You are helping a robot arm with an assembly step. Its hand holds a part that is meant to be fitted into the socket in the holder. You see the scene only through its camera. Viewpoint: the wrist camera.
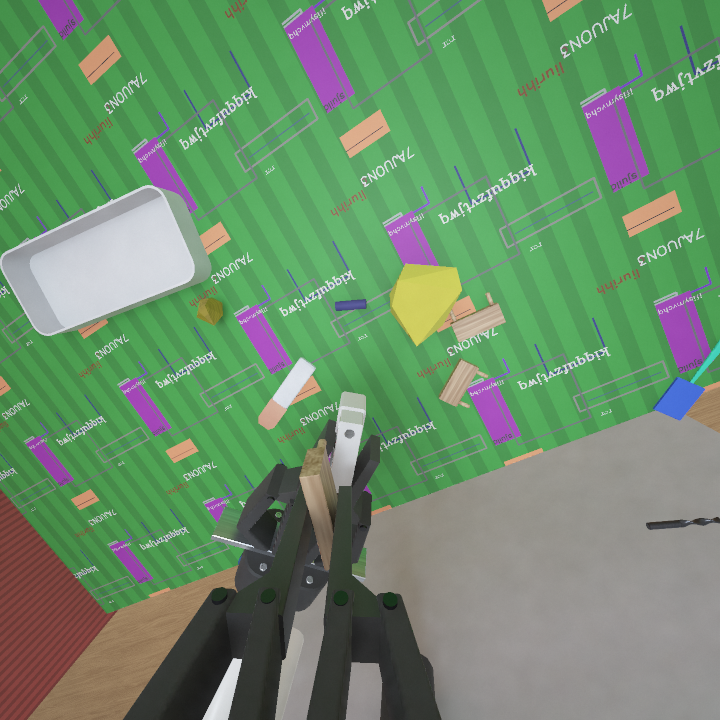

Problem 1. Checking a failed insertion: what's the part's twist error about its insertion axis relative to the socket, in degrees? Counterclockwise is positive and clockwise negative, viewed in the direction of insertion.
20°
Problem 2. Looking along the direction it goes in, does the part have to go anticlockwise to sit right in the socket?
No
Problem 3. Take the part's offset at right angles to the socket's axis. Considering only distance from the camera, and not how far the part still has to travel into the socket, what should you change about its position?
Move it closer to the camera
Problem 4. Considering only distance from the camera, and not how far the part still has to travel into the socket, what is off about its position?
It is too far from the camera
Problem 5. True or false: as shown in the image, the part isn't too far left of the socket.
False
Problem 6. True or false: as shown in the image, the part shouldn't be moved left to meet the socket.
True
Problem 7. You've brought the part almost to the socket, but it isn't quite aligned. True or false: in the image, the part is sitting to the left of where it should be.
True
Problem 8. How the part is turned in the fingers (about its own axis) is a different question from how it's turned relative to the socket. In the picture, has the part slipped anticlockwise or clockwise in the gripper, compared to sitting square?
anticlockwise
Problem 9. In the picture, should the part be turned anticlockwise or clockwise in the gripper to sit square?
clockwise
